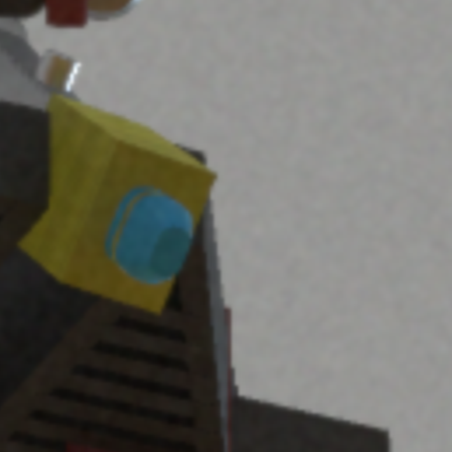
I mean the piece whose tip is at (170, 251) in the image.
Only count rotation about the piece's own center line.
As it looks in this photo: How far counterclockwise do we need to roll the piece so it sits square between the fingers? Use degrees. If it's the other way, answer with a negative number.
4
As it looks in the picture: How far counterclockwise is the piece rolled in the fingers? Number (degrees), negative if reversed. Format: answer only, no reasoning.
-4
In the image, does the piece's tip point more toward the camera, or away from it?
Toward
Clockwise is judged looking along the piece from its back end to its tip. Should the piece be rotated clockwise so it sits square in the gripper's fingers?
Yes
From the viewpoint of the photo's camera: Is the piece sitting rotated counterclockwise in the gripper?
No
